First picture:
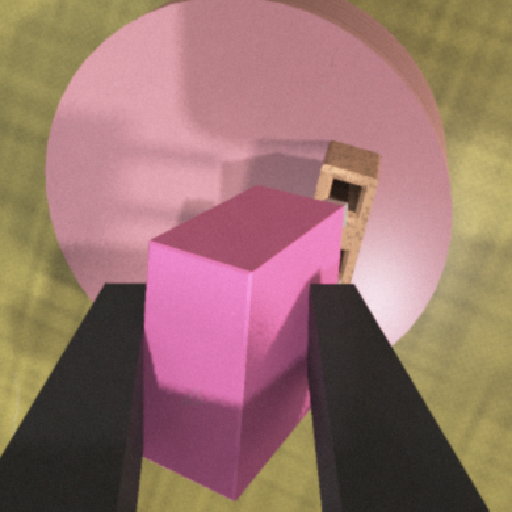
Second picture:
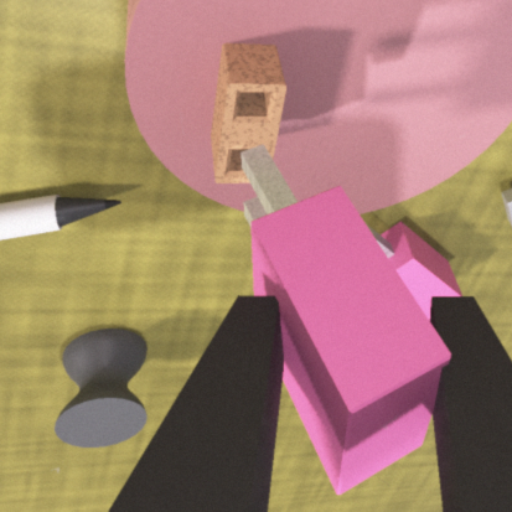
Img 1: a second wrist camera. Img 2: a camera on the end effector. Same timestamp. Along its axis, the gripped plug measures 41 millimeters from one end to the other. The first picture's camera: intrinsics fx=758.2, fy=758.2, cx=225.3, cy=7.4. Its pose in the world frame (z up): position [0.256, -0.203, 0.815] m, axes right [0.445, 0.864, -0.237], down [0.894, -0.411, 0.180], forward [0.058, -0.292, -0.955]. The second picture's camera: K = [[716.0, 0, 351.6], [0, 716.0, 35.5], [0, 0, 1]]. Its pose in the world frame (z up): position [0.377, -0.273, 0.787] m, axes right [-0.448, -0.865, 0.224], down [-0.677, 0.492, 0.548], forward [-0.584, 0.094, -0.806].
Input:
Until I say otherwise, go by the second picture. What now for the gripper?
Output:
Tilt the gripped plug's rear end 16° left and 8° toward the camera, pivoting on its tip. Twist it 10° clockwise, as seen from its rear end. Shift the gripped plug 0.5 mm right and 1.2 mm toward the camera. Then guide it straight in.
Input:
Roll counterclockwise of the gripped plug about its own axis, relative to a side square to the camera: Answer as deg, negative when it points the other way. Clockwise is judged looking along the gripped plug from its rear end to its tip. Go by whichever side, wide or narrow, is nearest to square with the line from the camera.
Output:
-16
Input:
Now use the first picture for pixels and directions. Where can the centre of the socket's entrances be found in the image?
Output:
[335, 229]
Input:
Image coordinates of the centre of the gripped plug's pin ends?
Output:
[332, 249]
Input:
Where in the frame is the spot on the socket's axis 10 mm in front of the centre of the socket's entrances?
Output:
[329, 259]
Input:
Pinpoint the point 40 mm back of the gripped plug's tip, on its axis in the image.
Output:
[195, 363]
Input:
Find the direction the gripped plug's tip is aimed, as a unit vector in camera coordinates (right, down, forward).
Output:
[0.50, -0.04, 0.87]
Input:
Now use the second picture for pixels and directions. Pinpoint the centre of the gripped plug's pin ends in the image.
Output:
[253, 181]
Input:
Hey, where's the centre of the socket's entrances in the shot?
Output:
[249, 135]
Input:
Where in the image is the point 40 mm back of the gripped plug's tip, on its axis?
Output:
[386, 421]
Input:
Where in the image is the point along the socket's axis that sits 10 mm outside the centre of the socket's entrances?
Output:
[256, 178]
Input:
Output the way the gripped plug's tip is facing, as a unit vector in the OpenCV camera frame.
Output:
[-0.49, -0.59, 0.65]
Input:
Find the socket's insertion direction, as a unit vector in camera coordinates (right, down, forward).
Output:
[-0.22, -0.55, 0.81]
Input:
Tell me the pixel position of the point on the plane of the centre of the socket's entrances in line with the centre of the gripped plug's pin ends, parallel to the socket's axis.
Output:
[247, 141]
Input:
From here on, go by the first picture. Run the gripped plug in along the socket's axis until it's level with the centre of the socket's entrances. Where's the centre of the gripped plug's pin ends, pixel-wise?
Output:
[338, 222]
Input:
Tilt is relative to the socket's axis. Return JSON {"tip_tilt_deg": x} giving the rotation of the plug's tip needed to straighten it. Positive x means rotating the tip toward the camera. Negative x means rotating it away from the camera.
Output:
{"tip_tilt_deg": 5}
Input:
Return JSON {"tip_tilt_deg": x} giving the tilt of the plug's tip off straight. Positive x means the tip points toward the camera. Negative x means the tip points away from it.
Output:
{"tip_tilt_deg": -5}
